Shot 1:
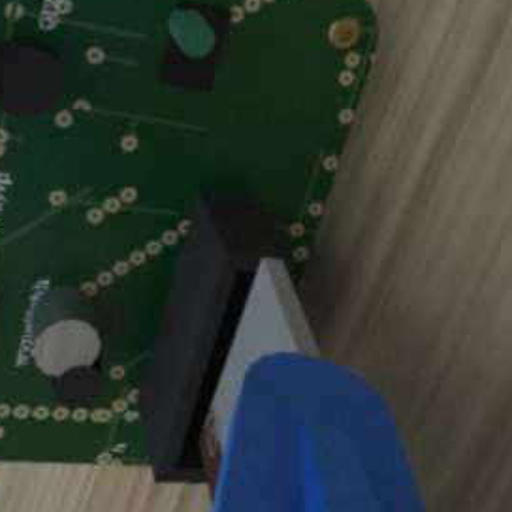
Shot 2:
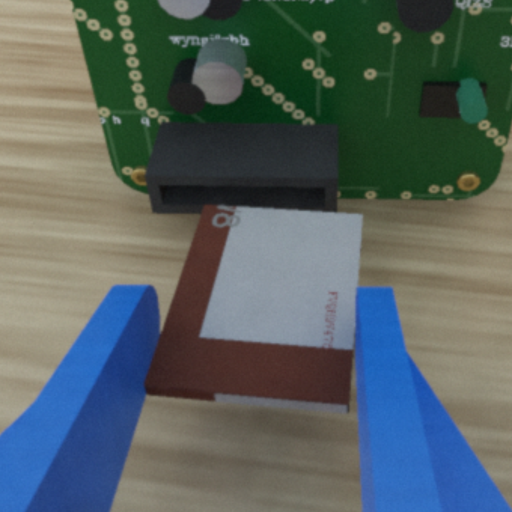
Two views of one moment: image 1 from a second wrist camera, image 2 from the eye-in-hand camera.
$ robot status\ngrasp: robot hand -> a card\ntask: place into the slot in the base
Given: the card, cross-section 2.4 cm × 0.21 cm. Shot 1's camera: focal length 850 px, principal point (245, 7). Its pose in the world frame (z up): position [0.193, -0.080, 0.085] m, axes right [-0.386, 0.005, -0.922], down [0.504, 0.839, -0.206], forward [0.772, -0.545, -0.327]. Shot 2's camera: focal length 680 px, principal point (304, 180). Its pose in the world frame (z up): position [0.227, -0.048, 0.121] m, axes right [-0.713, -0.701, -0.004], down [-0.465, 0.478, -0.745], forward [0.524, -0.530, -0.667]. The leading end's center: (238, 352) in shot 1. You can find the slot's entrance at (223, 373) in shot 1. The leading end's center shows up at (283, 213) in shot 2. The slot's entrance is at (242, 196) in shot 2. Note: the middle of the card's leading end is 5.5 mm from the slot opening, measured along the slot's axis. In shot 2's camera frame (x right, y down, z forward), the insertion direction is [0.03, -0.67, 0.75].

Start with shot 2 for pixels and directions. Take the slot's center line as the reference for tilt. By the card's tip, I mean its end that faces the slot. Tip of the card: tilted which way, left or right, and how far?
5° to the right

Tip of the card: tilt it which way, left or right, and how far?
5° to the left

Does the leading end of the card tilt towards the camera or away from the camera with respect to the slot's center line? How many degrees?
Away, 1°

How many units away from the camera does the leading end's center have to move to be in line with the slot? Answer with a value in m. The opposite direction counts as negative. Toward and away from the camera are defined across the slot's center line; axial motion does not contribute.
0.0025

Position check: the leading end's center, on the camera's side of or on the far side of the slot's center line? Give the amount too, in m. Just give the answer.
Camera's side, 0.0025 m

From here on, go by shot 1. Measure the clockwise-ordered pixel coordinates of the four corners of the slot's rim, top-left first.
(237, 269), (274, 273), (210, 470), (174, 469)

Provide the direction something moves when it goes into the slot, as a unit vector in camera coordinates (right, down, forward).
[-0.27, -0.27, 0.92]

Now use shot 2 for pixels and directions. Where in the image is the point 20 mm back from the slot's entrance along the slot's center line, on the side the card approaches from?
(228, 296)

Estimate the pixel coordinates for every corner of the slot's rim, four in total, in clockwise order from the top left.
(158, 184), (325, 187), (325, 207), (162, 205)

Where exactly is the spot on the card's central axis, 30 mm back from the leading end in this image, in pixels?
(248, 385)

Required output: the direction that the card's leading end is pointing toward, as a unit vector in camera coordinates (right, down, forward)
[0.11, -0.64, 0.76]

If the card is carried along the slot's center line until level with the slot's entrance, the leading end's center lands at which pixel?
(284, 189)

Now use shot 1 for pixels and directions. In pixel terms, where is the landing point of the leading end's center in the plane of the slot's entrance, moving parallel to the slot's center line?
(225, 320)

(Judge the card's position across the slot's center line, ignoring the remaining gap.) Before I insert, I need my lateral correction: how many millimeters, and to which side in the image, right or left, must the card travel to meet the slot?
2.4 mm, left

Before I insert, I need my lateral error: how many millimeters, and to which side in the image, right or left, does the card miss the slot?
2.4 mm, right

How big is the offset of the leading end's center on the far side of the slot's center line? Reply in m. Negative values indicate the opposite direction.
-0.0066

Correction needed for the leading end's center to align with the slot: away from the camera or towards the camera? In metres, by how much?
Away, 0.0066 m
